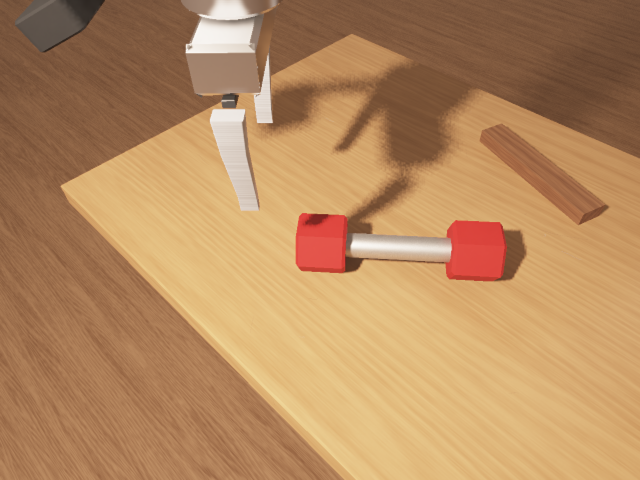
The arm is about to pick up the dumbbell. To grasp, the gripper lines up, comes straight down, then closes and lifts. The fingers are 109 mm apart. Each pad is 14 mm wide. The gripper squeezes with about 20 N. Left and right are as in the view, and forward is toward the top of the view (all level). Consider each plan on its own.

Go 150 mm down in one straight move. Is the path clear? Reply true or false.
false

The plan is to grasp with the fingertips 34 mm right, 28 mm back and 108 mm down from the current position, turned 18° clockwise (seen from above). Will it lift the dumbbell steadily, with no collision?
No.

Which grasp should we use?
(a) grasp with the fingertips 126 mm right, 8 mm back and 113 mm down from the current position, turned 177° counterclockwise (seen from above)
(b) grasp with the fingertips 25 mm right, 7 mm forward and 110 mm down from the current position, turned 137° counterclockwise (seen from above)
(a)

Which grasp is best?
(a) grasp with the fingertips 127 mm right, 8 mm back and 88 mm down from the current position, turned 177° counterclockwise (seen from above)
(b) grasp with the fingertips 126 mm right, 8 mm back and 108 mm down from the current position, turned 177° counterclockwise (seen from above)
(b)

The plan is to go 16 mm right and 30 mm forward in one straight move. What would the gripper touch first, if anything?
Nothing

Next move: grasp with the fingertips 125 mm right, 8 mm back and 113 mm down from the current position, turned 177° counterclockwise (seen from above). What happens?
It's held firmly, and lifts cleanly.

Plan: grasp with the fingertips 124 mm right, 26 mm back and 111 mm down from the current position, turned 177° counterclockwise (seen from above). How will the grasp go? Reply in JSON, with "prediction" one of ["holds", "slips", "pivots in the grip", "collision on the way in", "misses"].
{"prediction": "holds"}

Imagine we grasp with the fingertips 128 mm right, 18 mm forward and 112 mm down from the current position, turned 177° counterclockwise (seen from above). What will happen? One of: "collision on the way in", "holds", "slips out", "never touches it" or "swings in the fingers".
holds

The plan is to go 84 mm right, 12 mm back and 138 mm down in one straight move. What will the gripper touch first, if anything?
The table

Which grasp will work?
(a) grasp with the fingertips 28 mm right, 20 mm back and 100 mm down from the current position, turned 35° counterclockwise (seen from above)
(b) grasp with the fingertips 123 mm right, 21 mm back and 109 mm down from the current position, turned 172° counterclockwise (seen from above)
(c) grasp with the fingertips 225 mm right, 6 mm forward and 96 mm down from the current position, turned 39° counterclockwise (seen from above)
(b)
